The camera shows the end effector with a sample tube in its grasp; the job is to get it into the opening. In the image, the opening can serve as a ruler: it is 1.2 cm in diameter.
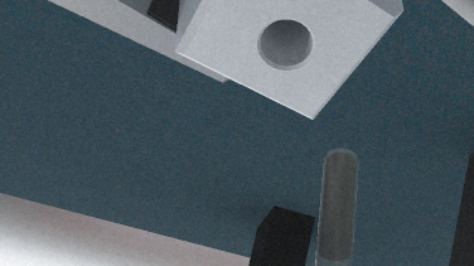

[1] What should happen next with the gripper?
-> Swing the sample tube's rear end 8° right and 9° toward the camera, pivoting on its tip. Shift the sample tube 11.1 mm left and 18.1 mm toward the camera. Then slide it straight in.
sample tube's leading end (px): (341, 157)
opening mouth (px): (286, 45)
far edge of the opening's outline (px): (289, 67)
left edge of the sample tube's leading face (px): (326, 157)
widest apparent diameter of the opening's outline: 52 px
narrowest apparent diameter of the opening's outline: 46 px
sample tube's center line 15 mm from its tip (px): (337, 212)
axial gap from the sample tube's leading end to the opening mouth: 18.0 mm
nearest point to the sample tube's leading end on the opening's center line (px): (288, 100)
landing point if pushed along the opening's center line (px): (336, 105)
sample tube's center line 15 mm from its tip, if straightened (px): (346, 206)
